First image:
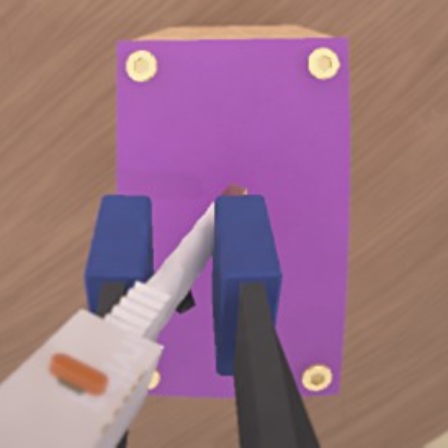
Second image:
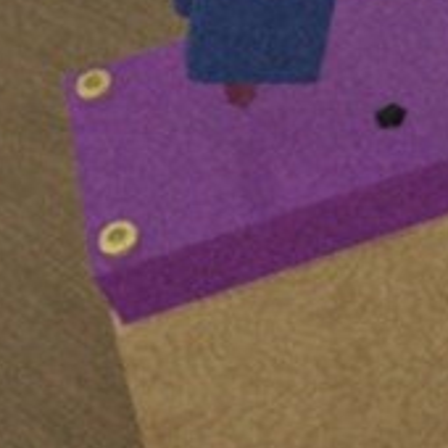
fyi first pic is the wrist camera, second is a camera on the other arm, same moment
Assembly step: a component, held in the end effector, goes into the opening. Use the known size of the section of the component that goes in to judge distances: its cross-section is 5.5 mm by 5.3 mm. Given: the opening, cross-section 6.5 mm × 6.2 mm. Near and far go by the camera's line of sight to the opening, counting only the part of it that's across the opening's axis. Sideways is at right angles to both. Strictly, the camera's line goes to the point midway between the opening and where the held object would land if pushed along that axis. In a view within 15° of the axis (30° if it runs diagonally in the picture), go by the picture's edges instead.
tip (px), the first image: (235, 195)
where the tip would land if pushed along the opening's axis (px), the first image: (235, 191)
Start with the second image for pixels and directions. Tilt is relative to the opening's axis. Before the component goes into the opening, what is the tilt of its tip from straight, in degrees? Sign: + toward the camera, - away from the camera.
-13.5°
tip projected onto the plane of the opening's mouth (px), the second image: (249, 113)
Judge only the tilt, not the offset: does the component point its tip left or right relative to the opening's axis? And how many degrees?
Unclear from this view: probably between 31.0° left and 3.0° left. I'd look again from closer, or from another side.
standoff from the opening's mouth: 5.1 mm
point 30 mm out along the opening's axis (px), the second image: (353, 4)
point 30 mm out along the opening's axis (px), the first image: (162, 360)
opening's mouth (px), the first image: (181, 300)
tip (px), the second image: (241, 96)
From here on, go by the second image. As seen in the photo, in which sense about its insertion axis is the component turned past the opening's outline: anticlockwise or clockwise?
clockwise
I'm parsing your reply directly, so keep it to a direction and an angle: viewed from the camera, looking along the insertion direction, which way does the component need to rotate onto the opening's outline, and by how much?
counterclockwise 18.1°
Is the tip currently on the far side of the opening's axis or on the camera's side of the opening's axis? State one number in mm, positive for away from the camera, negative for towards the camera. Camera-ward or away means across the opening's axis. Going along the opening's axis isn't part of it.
12.8
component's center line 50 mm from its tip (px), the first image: (138, 326)
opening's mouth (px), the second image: (390, 116)
